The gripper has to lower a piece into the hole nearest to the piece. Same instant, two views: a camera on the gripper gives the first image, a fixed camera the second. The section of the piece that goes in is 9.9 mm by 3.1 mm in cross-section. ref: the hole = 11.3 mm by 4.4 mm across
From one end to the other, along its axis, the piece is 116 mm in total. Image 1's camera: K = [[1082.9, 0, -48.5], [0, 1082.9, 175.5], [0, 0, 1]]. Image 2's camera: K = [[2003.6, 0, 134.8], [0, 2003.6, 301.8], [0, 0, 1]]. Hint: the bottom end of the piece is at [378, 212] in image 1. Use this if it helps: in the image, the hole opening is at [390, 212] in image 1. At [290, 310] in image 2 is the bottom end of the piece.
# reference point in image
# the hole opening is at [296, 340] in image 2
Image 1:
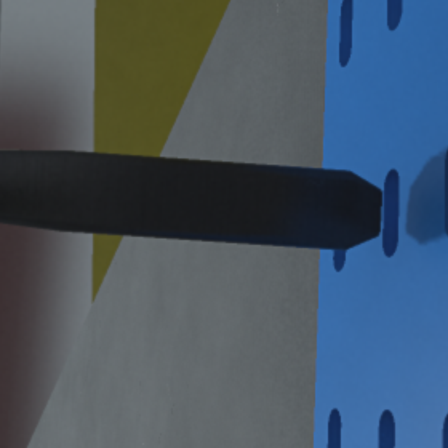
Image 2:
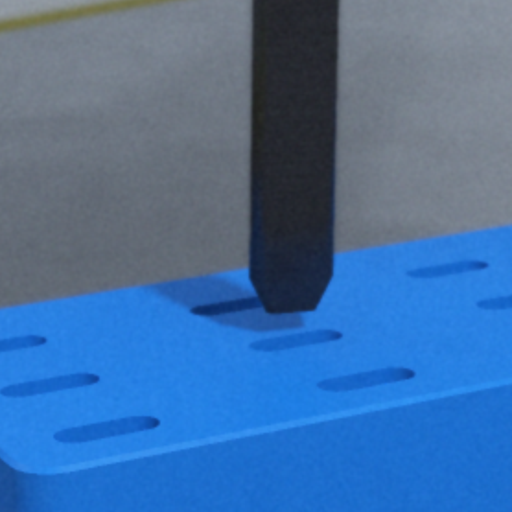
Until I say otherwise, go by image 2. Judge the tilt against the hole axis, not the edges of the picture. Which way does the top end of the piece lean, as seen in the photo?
Right
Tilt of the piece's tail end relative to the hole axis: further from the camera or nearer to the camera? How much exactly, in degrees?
Further, 1 degree
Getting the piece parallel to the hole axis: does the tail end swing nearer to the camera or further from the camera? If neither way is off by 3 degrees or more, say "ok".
ok
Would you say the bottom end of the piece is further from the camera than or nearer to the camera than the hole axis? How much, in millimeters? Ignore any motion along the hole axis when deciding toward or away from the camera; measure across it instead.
Further, 3 mm
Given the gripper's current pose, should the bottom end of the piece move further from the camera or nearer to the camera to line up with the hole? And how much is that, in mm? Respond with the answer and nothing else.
Nearer, 3 mm
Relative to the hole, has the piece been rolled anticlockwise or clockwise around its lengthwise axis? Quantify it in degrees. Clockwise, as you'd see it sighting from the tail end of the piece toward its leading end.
Clockwise, 10 degrees
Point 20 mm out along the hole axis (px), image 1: [233, 195]
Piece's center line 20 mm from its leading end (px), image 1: [217, 201]
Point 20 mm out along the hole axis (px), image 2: [292, 167]
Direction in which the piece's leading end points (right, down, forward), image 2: [0.01, 0.96, 0.27]
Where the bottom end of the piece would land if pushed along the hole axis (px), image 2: [291, 333]
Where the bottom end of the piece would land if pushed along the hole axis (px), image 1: [400, 215]
